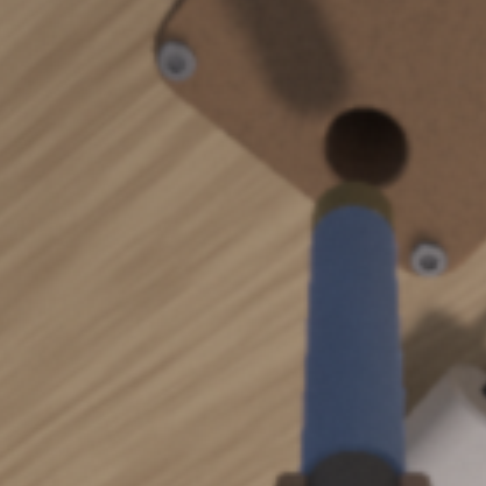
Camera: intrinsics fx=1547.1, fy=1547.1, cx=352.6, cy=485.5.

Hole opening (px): (364, 148)
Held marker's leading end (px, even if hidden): (353, 216)
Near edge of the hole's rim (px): (374, 109)
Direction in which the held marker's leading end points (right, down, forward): [0.00, -0.59, 0.80]
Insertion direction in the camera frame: [0.10, -0.56, 0.82]
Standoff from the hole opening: 16.0 mm
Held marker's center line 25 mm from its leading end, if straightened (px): (334, 290)
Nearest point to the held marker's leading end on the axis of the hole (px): (354, 188)
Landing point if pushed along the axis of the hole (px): (363, 176)
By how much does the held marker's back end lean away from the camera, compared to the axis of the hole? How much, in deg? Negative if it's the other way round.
1
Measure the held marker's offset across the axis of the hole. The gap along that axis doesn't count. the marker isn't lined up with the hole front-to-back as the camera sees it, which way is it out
back, away from the camera
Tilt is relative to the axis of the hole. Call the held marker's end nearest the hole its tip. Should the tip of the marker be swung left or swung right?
It should be swung right.
